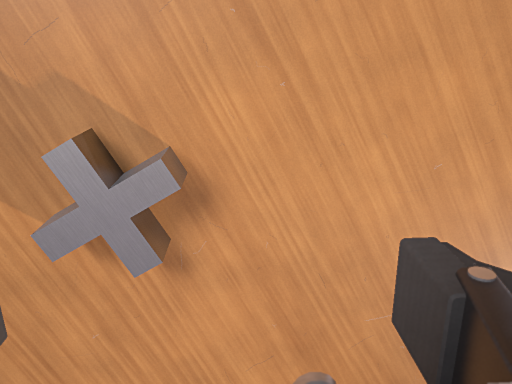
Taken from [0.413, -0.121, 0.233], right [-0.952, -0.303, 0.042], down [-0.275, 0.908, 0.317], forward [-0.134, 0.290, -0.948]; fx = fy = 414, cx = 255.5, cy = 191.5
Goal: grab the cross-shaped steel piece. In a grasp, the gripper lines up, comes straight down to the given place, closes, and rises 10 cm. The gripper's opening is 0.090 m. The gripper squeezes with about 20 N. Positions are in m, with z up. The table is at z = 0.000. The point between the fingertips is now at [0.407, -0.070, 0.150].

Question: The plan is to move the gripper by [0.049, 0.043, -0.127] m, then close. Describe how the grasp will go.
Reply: It's held firmly, and lifts cleanly.

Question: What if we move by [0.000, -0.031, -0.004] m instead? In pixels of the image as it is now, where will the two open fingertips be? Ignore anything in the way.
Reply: [26, 165] and [444, 155]

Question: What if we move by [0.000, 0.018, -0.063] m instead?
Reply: [83, 244] and [317, 237]

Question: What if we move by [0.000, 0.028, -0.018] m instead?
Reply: [21, 343] and [333, 331]
